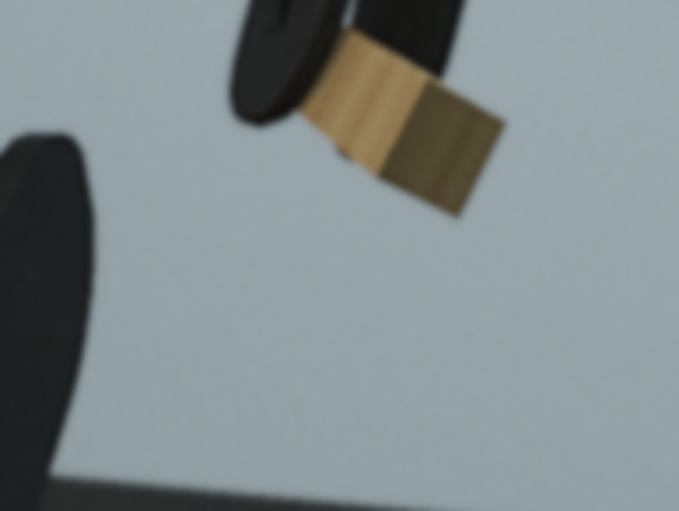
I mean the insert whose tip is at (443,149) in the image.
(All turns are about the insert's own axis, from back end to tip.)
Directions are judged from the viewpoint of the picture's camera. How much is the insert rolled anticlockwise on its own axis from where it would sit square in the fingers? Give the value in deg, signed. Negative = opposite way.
-7
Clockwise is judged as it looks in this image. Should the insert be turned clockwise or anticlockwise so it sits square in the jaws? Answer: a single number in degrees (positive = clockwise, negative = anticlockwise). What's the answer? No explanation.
-7
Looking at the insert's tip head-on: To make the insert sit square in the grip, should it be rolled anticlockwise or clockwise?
anticlockwise
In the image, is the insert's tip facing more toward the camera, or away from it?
toward
